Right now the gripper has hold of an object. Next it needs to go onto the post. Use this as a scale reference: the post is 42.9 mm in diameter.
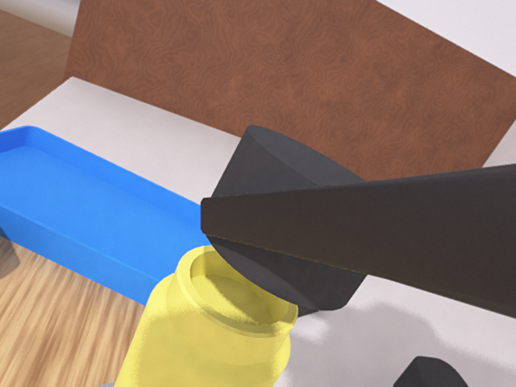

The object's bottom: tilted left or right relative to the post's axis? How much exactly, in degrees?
3 degrees left
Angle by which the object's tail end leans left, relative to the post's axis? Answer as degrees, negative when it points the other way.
-3
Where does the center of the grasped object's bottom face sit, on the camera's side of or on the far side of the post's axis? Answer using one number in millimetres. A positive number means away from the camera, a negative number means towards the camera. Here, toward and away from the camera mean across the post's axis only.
-8.4
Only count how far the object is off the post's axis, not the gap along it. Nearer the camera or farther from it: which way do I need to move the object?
Farther from it.
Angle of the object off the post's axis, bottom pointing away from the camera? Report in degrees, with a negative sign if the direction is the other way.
-5
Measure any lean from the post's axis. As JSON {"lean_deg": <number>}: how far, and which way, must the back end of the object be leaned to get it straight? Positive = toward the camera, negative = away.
{"lean_deg": 5}
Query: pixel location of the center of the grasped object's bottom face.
[276, 251]
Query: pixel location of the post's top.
[240, 284]
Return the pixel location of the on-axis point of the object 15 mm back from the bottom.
[302, 208]
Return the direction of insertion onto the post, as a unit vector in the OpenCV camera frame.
[-0.40, 0.84, 0.37]
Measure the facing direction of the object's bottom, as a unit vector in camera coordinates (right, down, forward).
[-0.47, 0.83, 0.29]
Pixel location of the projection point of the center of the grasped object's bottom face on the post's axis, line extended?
[267, 231]
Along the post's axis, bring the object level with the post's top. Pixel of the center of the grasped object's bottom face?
[247, 305]
